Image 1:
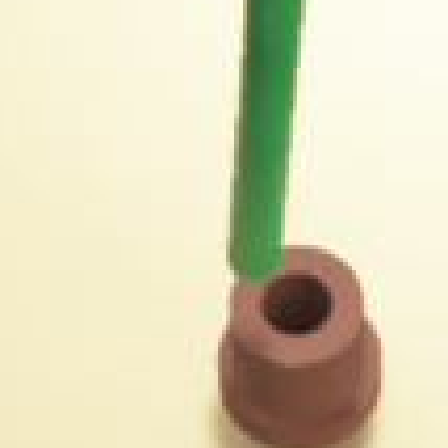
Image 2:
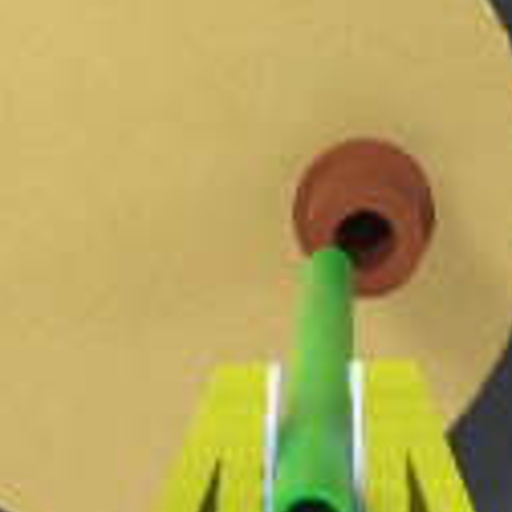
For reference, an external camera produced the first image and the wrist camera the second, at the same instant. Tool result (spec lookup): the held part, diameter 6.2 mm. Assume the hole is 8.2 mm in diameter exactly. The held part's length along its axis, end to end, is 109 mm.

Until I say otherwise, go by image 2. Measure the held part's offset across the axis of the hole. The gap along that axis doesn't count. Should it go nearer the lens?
Yes
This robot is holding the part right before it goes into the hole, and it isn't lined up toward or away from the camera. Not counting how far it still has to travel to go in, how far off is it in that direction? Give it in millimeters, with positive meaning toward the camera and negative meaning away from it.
-2.3 mm
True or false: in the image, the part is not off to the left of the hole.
False
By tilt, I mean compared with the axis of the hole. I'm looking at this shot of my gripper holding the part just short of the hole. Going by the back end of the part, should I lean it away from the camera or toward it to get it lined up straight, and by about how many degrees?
Away from the camera, 6°
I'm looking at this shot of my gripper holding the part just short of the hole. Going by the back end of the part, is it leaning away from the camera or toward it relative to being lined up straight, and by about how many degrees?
Toward the camera, 6°
